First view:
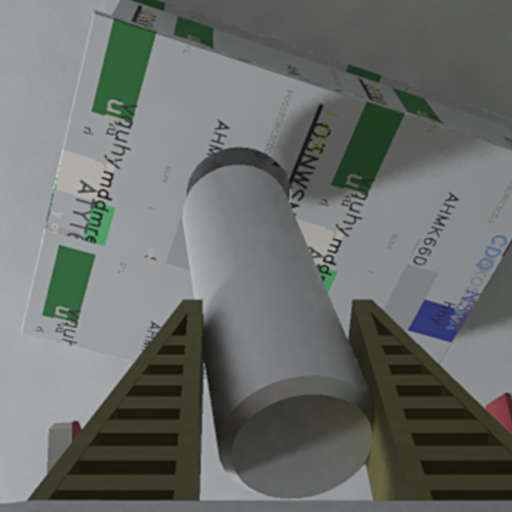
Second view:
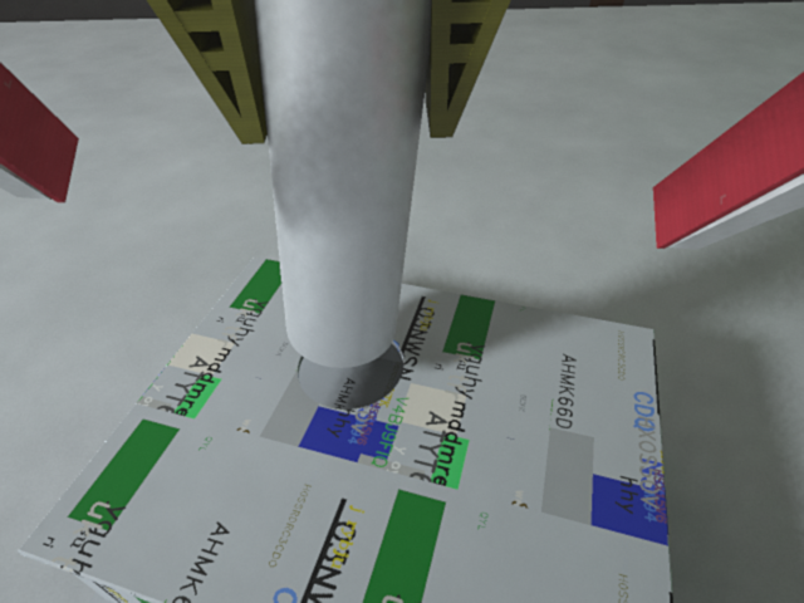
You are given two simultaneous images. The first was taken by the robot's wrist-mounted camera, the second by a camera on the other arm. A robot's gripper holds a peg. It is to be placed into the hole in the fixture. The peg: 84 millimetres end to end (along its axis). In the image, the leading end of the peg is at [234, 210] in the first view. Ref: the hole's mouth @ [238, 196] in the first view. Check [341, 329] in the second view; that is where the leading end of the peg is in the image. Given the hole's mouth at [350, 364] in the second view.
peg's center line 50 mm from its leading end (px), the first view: [267, 324]
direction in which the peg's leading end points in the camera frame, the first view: [-0.11, -0.53, 0.84]
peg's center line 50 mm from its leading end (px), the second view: [344, 149]
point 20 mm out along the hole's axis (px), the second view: [343, 311]
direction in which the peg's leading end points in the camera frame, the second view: [-0.09, 0.71, 0.69]
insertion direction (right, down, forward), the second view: [0.02, 0.73, 0.69]
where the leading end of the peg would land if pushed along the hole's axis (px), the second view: [346, 360]
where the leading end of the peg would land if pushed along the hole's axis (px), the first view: [234, 191]
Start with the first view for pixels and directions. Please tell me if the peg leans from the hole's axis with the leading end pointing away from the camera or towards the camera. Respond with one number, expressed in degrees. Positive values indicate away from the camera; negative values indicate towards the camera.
-1
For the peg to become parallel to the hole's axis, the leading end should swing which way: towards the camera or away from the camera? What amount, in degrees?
away, 1°
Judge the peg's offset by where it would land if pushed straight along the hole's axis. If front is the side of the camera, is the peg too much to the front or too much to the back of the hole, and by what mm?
Too much to the front, 1.6 mm.
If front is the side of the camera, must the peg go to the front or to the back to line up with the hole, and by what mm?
To the back, 1.6 mm.
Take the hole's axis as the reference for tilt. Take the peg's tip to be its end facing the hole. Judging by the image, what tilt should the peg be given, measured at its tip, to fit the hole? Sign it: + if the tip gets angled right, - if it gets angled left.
7°
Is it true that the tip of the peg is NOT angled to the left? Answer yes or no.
no
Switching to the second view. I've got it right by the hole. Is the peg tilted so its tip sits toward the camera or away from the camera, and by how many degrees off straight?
Tip away from the camera, 2°
